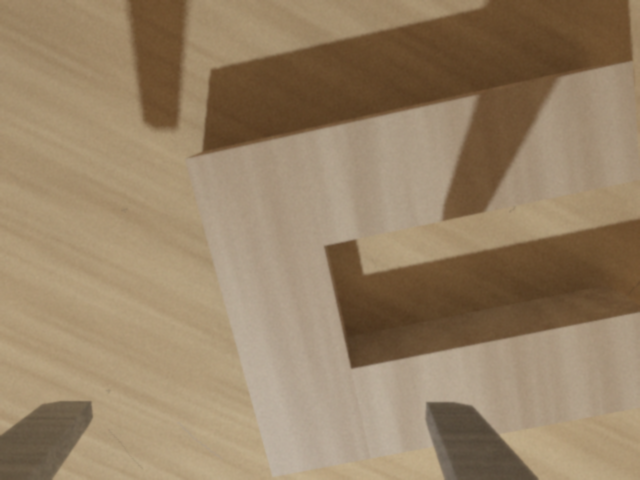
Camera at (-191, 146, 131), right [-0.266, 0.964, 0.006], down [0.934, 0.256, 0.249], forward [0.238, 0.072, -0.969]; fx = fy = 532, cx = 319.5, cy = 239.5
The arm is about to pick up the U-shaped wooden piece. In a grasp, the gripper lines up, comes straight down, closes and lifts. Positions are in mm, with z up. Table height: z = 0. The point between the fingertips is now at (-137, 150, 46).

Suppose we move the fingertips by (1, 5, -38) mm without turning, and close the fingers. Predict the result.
A finger hits the U-shaped wooden piece on the way in.
